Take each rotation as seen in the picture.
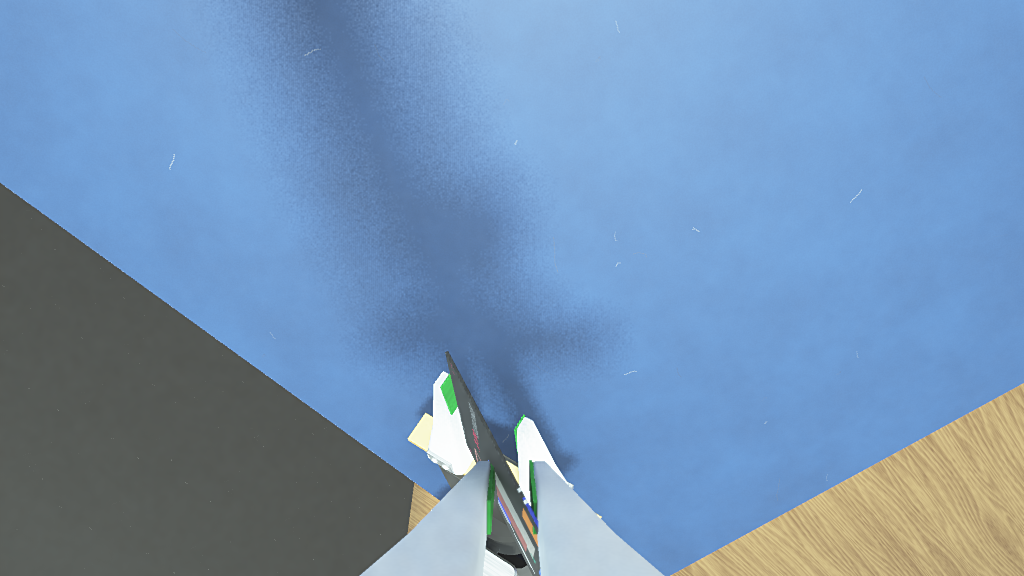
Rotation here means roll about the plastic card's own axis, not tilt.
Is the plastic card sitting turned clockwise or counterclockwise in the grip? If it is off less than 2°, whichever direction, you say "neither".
counterclockwise
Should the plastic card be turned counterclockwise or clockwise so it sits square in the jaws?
clockwise
